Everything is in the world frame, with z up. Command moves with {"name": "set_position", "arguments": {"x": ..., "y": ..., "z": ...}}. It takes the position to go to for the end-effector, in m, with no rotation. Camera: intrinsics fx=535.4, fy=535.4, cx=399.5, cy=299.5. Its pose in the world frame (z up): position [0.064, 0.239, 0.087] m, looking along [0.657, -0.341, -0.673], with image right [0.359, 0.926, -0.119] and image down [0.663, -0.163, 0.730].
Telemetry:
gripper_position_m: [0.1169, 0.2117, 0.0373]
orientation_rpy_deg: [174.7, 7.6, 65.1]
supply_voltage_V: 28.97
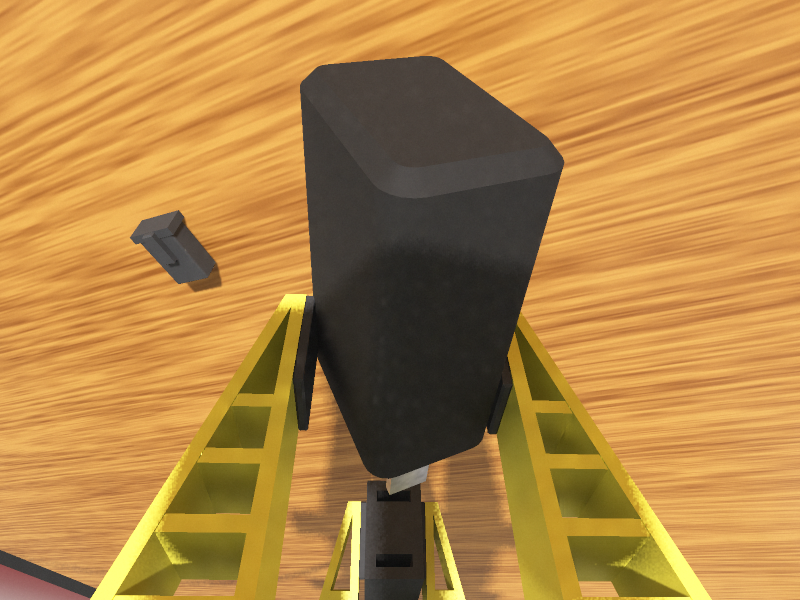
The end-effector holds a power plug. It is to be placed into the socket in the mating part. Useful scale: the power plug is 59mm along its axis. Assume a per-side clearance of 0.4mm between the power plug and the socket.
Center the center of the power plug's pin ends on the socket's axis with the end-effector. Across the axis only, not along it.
{"name": "set_position", "arguments": {"x": 0.1178, "y": 0.2136, "z": 0.0396}}

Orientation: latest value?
[174.7, 7.6, 65.1]

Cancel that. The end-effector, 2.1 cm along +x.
{"name": "set_position", "arguments": {"x": 0.1379, "y": 0.2117, "z": 0.0373}}
